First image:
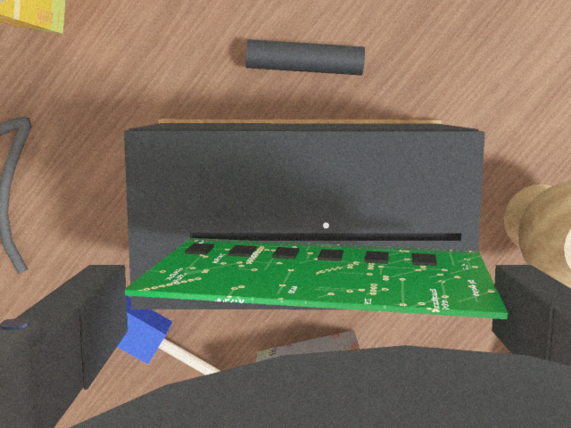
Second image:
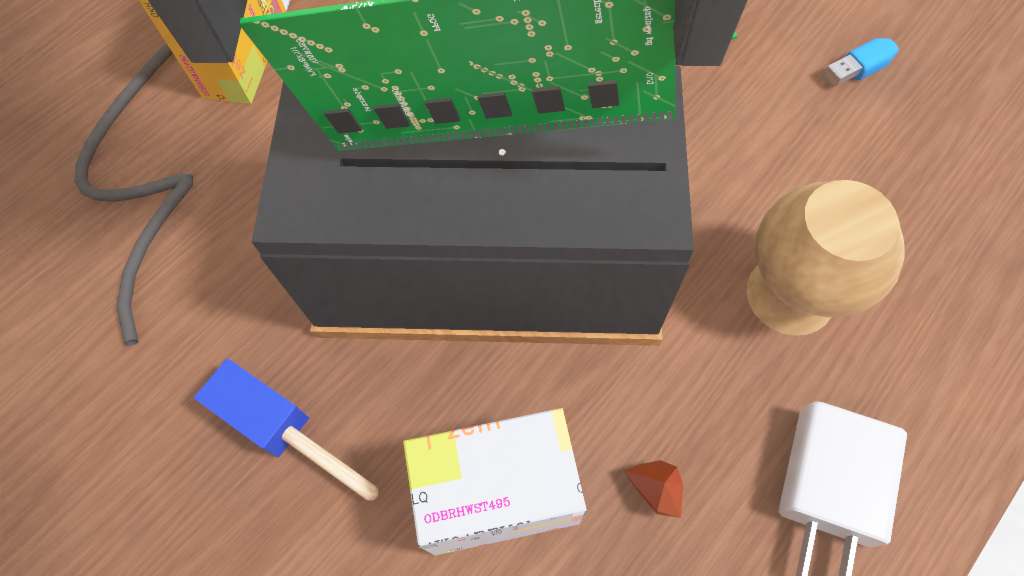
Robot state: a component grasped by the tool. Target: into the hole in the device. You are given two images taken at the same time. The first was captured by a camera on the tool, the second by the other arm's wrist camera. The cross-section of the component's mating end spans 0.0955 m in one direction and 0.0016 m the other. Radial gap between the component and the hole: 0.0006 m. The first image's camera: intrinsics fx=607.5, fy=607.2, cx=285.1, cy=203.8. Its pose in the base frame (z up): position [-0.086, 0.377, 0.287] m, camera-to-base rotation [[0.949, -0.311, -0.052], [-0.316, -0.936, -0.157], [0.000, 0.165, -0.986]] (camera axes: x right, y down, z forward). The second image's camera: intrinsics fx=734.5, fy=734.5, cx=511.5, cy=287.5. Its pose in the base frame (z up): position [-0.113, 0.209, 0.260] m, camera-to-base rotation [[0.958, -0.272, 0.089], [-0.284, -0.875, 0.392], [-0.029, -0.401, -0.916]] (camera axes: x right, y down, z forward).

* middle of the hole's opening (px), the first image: [325, 236]
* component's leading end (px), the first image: [328, 246]
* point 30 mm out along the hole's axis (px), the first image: [332, 258]
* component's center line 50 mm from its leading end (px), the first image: [307, 298]
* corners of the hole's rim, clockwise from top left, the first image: [193, 232], [457, 233], [457, 240], [193, 240]
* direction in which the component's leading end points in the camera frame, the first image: [0.18, -0.20, 0.96]
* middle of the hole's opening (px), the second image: [501, 164]
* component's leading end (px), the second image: [499, 133]
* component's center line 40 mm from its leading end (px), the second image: [460, 36]
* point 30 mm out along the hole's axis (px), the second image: [496, 100]
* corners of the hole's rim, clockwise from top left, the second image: [345, 158], [661, 162], [661, 170], [343, 166]
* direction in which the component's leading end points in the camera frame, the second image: [0.21, 0.36, 0.91]
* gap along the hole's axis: 15.2 mm
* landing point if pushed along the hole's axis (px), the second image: [501, 164]
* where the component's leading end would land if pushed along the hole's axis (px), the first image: [325, 236]
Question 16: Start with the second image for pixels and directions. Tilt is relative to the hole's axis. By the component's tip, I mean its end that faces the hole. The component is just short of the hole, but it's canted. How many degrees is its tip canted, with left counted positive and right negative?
-10°
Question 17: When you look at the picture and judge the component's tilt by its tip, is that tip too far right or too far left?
The tip is too far right.
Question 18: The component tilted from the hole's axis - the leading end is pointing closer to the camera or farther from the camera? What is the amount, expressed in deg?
farther, 1 degree
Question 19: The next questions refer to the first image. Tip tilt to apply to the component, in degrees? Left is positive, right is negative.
+10°
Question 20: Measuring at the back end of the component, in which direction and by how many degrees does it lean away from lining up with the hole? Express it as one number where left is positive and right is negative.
+10°
